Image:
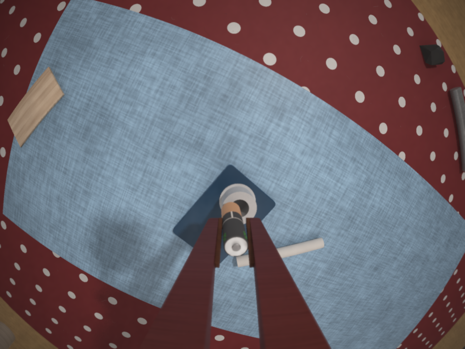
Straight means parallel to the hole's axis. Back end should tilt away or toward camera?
toward

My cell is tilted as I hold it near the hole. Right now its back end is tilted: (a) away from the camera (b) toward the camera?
a

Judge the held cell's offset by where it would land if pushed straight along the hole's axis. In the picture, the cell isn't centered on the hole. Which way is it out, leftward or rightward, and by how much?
Leftward, 7.0 mm

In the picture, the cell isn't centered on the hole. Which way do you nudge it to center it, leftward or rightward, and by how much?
Rightward, 7.0 mm
